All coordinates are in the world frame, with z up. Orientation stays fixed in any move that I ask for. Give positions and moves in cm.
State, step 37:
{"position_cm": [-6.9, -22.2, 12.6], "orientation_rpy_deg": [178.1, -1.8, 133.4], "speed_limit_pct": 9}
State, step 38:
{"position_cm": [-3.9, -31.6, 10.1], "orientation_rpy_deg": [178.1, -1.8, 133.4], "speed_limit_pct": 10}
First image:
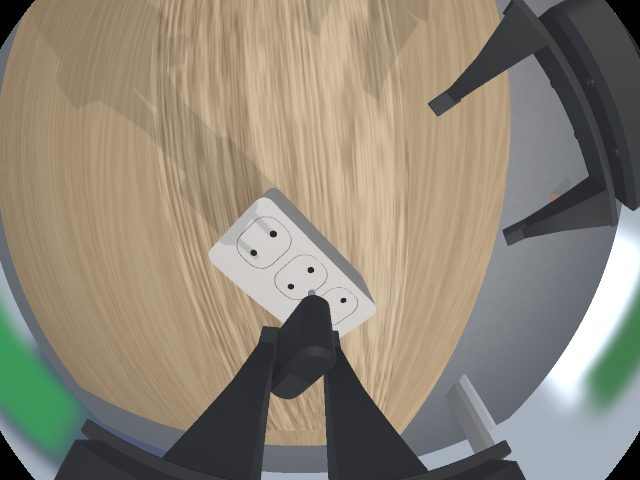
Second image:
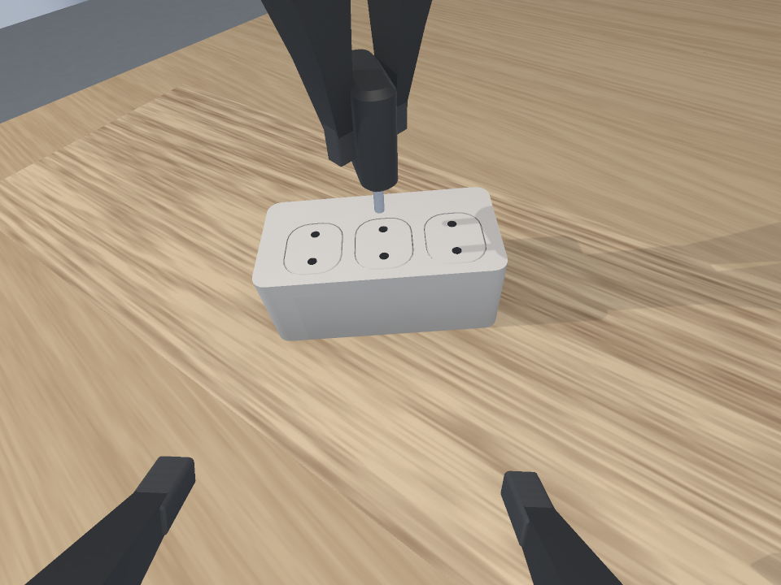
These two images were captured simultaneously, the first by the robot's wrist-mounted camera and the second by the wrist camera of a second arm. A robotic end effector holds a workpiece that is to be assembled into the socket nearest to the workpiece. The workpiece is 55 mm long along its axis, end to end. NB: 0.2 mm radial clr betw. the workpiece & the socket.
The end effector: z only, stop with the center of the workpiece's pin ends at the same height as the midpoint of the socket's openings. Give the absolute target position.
[-3.9, -31.6, 7.3]
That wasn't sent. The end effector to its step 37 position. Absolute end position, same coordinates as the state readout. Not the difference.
[-6.9, -22.2, 12.6]
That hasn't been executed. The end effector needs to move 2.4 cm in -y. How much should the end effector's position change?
[0.0, -2.4, 0.0]
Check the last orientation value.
[178.1, -1.8, 133.4]
